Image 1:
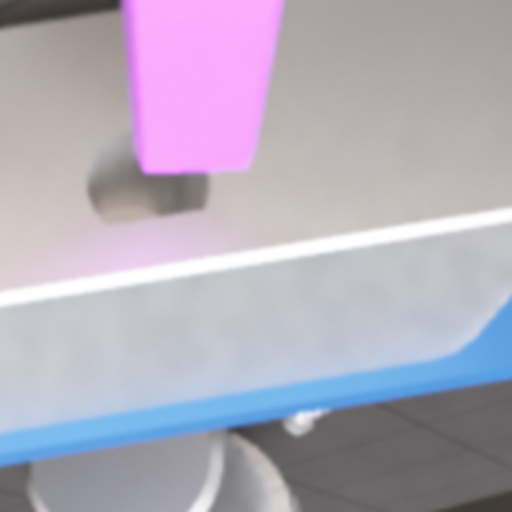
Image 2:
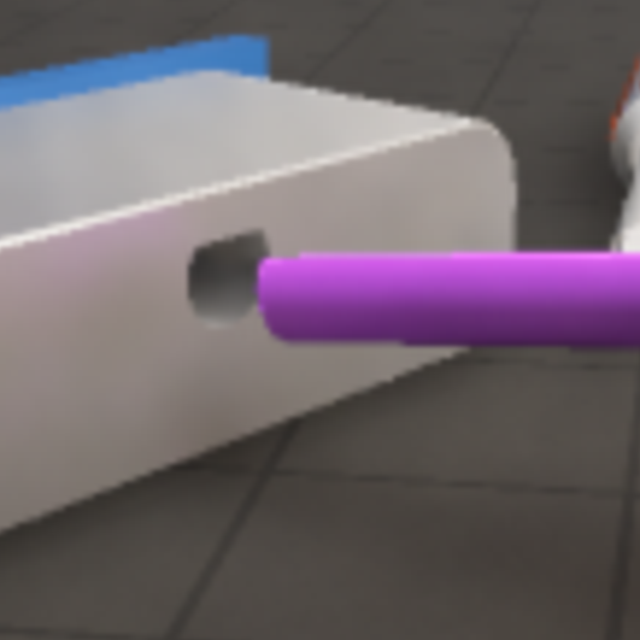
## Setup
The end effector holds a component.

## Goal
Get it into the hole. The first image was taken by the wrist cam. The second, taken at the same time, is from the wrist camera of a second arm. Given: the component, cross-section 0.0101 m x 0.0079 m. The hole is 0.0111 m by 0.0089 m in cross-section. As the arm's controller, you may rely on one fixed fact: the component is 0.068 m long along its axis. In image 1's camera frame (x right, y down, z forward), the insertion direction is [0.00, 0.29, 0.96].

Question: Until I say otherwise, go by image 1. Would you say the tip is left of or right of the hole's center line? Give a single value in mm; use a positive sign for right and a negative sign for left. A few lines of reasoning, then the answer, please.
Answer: Tip at (194, 138), hole at (148, 183)
Gap along the axis ≈ 10.3 mm
Pushed straight in, it lands at (179, 188)
Its miss has a component of 32.0 px right
Scale that way ≈ 11.13 px/mm
Offset = 32.0 / 11.13 = 2.9 mm
Answer: +2.9

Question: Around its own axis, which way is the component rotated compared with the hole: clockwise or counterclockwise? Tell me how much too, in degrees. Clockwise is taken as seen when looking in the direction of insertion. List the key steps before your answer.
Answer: Across its tip, its midline runs from (142, 140) to (245, 136)
Matched to the hole, that would run from (143, 149) to (244, 128)
So it's rolled about 10° clockwise
Answer: clockwise, 10°

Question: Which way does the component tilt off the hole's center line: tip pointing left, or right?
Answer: right

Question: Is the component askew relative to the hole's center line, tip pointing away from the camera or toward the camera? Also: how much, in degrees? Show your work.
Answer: If it were straight, the component would be seen about 26° from end-on
It's seen about 14° from end-on
Its rear end leans 26 - 14 = 12° toward the camera, so its tip points away from the camera
Answer: away, 12°

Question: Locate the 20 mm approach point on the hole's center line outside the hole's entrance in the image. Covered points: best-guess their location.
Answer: (173, 79)

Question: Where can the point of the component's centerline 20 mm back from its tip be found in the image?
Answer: (197, 70)

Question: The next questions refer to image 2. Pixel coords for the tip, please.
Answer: (285, 288)

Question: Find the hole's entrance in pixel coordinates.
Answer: (229, 270)

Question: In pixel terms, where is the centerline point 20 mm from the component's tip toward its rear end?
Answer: (465, 288)

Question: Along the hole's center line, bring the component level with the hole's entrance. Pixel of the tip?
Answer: (208, 267)
